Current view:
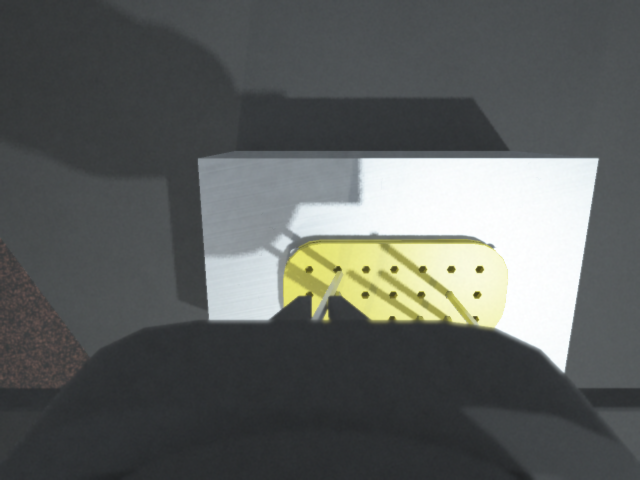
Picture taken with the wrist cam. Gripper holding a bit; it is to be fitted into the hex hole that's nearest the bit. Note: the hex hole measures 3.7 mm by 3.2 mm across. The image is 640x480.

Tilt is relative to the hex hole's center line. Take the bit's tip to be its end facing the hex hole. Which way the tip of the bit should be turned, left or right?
It should be turned to the left.

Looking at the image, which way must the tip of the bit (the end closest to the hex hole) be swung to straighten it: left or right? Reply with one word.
left

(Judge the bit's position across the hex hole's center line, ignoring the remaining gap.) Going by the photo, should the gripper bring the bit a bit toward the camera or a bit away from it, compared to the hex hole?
A bit toward the camera, 1.2 mm.

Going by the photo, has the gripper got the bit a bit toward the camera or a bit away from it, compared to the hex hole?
A bit away from the camera, 1.2 mm.

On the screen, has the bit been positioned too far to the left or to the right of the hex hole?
It has been positioned too far to the right.

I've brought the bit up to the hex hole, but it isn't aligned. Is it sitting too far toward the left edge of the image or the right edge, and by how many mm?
The right edge, 0.6 mm

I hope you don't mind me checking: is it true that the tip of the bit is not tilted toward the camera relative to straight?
Yes
